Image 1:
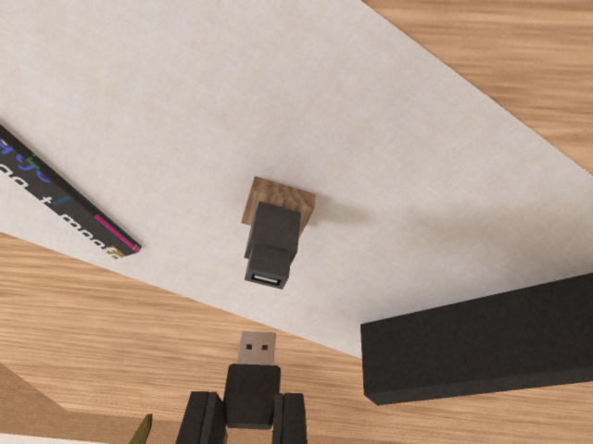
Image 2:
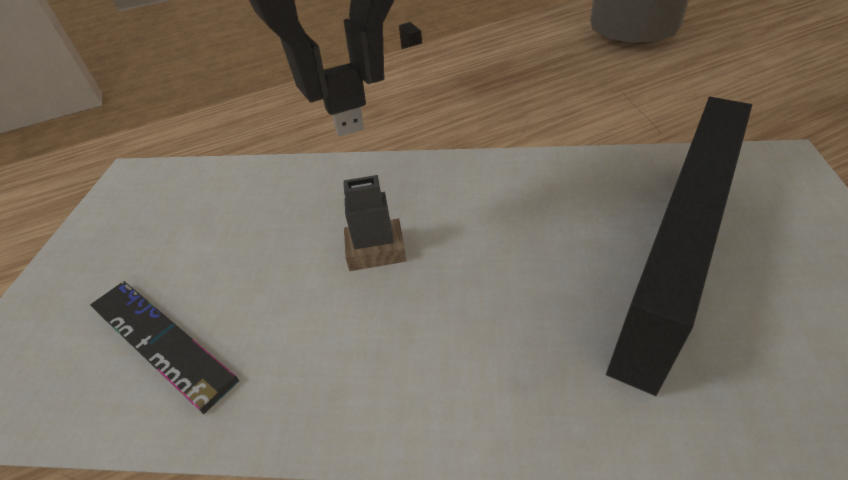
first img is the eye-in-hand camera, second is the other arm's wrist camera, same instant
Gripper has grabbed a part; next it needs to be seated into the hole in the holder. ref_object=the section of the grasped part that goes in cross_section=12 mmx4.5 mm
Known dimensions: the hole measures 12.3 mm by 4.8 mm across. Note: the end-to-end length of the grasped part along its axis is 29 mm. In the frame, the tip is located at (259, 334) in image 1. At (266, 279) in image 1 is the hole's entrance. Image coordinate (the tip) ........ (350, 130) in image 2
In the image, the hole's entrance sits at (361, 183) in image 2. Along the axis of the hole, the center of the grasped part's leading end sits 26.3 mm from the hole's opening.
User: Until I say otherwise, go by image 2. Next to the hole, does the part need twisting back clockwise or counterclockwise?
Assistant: clockwise

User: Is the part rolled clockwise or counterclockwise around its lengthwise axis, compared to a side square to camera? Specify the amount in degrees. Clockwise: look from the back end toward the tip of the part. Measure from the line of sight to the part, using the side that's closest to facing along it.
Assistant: 15 degrees counterclockwise

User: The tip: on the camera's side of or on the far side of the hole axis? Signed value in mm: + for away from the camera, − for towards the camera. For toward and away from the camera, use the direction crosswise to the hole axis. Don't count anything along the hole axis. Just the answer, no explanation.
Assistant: 5

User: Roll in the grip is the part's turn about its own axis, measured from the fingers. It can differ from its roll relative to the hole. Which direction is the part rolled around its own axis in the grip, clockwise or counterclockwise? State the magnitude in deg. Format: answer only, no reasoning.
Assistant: 4 degrees clockwise

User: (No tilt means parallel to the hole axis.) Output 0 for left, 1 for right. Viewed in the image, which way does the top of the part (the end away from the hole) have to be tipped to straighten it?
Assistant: 0
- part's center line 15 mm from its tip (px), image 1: (254, 377)
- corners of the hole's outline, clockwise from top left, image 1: (253, 272), (282, 280), (278, 286), (250, 279)
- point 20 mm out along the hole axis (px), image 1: (258, 323)
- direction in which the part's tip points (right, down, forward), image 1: [0.04, -0.73, 0.69]
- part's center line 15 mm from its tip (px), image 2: (344, 100)
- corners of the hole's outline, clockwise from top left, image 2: (348, 182), (373, 177), (374, 184), (348, 188)
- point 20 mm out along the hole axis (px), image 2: (353, 148)
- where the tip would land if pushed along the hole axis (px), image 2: (360, 177)
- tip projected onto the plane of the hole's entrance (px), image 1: (268, 273)
